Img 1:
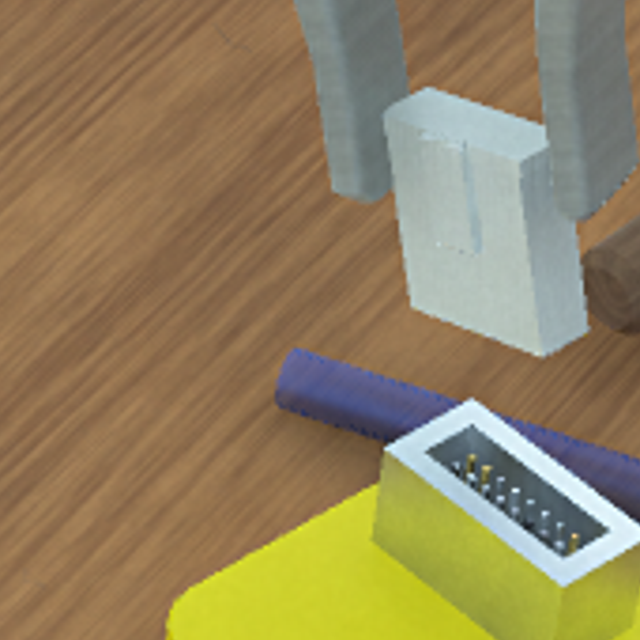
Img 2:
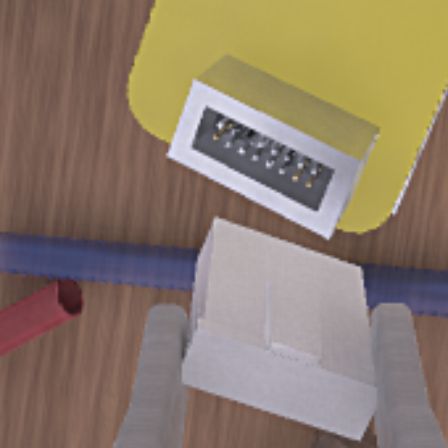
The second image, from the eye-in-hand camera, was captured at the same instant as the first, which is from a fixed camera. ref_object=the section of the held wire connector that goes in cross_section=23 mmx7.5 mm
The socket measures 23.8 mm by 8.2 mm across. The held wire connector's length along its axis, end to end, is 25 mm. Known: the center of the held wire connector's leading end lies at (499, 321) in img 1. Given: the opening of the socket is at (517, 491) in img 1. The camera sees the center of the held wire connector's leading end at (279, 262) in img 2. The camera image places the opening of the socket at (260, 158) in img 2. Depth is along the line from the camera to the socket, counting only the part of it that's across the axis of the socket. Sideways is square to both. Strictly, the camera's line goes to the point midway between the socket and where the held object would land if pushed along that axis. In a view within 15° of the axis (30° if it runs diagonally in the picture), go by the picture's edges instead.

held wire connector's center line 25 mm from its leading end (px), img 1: (472, 125)
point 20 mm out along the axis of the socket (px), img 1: (539, 360)
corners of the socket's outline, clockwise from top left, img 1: (423, 451), (472, 424), (611, 530), (563, 559)
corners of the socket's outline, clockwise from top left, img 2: (205, 105), (334, 169), (317, 212), (190, 147)
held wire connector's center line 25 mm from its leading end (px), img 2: (280, 384)
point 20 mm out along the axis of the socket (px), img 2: (215, 212)
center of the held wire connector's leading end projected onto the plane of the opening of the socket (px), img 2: (310, 213)
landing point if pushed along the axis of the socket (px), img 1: (482, 426)

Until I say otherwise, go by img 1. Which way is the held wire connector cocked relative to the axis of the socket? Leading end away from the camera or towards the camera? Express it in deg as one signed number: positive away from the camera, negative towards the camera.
-11.2

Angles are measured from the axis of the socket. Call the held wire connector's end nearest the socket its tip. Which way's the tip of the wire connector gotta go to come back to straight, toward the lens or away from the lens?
Away

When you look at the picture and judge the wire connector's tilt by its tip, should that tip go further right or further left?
The tip should go further left.

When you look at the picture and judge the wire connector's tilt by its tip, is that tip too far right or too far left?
The tip is too far right.

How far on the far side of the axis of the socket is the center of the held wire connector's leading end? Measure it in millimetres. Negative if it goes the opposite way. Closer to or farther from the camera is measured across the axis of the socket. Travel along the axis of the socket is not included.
10.6

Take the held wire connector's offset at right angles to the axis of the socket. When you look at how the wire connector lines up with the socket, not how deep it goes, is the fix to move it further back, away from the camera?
No

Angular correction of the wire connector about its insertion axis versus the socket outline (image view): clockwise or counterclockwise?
counterclockwise

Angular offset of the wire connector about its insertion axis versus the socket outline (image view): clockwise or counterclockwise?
clockwise

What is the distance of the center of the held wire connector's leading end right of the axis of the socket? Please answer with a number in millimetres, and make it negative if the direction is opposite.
-5.4

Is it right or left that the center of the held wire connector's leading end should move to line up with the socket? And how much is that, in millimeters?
right, 5.4 mm

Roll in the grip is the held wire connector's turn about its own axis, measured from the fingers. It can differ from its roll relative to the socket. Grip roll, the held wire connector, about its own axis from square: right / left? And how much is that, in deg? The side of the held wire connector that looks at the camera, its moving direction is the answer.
left, 21.7 deg

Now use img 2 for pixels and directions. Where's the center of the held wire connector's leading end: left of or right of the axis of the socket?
right
